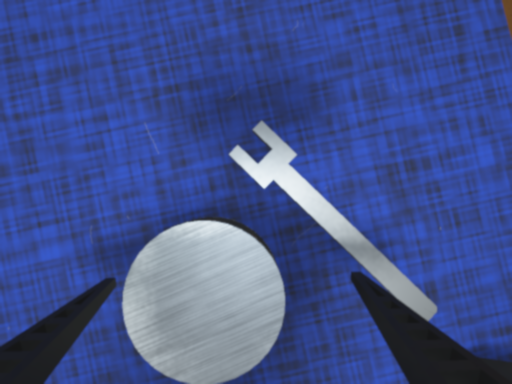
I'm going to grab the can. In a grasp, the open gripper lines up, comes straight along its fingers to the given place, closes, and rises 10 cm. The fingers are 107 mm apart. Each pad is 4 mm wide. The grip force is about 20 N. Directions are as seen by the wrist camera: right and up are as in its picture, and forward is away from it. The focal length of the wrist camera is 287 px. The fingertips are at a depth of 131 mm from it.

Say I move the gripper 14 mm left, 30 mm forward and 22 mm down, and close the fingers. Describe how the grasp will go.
It's held firmly, and lifts cleanly.

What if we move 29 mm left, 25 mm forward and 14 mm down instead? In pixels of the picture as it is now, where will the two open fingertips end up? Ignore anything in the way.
[85, 293] and [282, 287]

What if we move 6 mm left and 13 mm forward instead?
[116, 273] and [330, 268]
